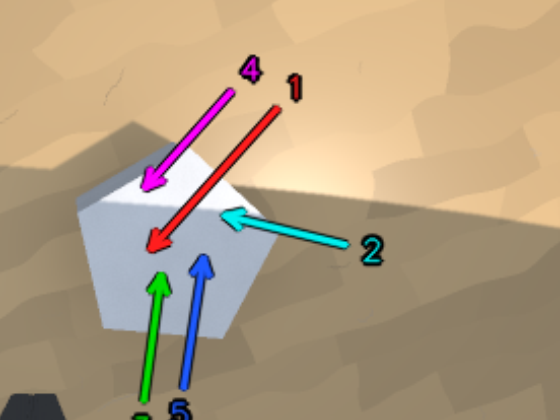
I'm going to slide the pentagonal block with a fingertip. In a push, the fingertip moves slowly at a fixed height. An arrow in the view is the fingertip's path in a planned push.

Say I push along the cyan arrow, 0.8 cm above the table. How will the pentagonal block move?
It slides, and turns counterclockwise by about 15° (seen from above).
